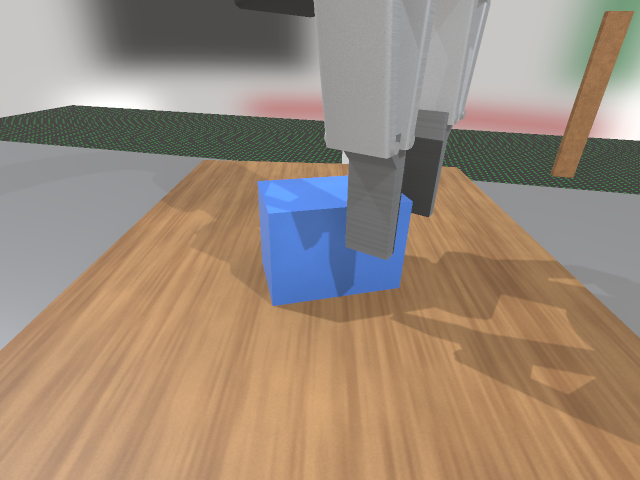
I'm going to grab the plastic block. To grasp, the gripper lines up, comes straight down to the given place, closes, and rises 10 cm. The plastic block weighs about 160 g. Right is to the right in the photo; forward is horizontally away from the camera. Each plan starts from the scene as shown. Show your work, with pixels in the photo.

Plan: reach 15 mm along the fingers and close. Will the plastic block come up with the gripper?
Open fingertips: (369, 273) and (406, 235)
Their height above the table: 22 mm
Way in: clear.
The fingers overlap it by 31 mm from their tips.
They meet a corner or a slope.
That's too steep for friction to hold.
Answer: No

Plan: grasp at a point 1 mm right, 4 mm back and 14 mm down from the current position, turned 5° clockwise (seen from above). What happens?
Open fingertips: (369, 275) and (414, 239)
Their height above the table: 22 mm
Way in: clear.
The fingers overlap it by 31 mm from their tips.
They meet a corner or a slope.
That's too steep for friction to hold.
Answer: It slips out as the fingers close.
